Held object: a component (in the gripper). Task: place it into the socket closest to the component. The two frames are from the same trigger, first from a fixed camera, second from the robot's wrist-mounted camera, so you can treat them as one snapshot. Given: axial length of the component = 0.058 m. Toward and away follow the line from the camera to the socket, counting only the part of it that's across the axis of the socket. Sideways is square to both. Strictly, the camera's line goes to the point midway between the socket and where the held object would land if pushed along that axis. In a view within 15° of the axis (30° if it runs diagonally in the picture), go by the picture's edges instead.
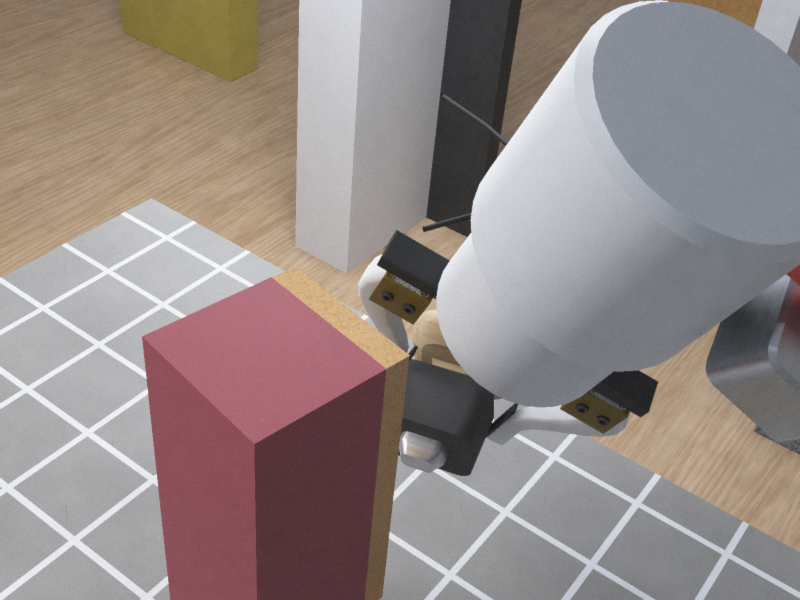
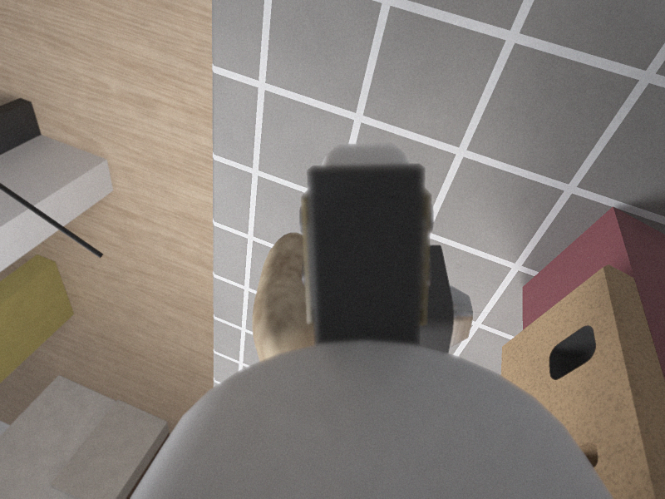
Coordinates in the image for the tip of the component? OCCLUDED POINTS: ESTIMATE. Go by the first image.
x=416, y=463
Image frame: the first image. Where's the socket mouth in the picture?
x=355, y=519
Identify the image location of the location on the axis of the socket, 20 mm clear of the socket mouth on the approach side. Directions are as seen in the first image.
x=398, y=491
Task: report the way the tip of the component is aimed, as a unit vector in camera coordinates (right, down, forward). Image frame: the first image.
[-0.38, 0.74, -0.55]
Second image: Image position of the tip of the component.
x=467, y=316
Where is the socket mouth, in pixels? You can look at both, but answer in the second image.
x=570, y=352
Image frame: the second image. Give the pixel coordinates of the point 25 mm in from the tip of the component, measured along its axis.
x=379, y=316
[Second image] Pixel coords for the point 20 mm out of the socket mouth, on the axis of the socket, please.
x=509, y=319
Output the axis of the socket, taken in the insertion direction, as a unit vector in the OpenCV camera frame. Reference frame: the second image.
[0.88, 0.47, 0.00]
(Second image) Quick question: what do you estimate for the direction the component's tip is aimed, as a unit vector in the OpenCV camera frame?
[1.00, -0.01, -0.08]
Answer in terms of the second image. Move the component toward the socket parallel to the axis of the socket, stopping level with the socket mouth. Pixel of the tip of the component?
x=563, y=368
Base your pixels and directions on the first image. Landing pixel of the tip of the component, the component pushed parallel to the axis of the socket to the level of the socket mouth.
x=350, y=506
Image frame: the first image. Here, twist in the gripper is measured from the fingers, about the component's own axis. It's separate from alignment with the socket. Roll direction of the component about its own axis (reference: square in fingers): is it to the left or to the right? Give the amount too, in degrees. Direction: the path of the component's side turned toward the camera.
25° left
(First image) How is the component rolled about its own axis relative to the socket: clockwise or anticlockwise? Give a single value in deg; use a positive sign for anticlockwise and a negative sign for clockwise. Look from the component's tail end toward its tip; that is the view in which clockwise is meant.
1
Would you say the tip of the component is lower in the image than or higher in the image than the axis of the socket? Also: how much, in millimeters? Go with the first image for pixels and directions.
4.7 mm higher
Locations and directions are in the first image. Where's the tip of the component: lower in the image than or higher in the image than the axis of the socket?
Higher
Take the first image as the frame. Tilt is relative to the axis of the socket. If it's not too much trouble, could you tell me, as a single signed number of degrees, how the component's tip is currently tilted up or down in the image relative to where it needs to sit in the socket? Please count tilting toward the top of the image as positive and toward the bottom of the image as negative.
-29°
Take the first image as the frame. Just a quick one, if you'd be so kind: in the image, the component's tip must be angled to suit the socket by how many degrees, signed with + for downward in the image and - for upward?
-29°
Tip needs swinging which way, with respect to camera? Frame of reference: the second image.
Away from the camera.
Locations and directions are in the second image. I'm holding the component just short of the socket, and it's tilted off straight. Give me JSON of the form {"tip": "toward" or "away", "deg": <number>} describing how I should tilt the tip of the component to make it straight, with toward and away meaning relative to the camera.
{"tip": "away", "deg": 4}
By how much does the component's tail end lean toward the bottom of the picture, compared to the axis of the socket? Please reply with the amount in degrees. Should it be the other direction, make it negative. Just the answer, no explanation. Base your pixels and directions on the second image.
29
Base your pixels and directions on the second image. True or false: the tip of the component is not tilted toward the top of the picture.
False
